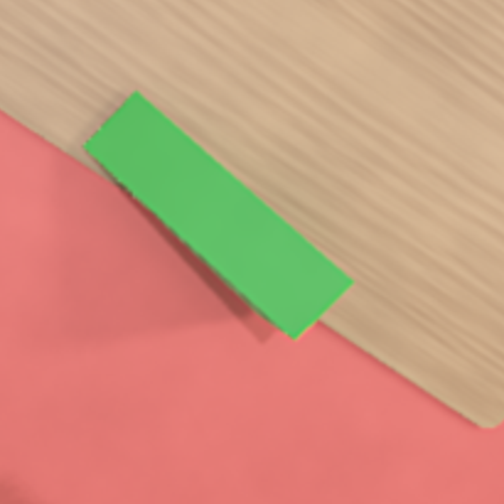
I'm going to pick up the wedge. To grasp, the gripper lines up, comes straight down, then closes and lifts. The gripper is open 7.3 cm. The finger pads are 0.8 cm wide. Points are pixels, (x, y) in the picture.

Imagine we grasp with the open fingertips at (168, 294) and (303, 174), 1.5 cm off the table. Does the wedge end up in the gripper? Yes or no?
Yes
